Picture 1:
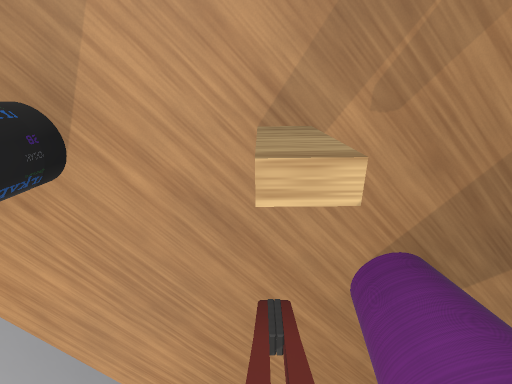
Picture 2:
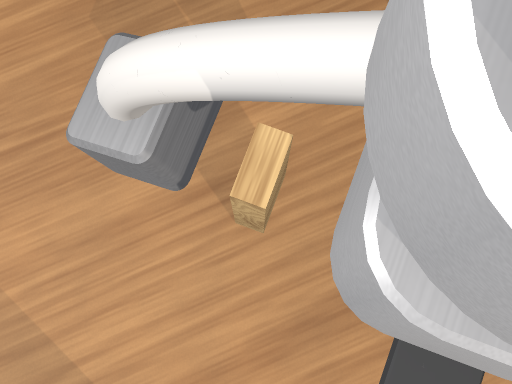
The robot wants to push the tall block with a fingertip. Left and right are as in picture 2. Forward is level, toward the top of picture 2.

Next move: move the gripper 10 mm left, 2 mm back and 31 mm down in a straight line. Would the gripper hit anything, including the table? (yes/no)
no
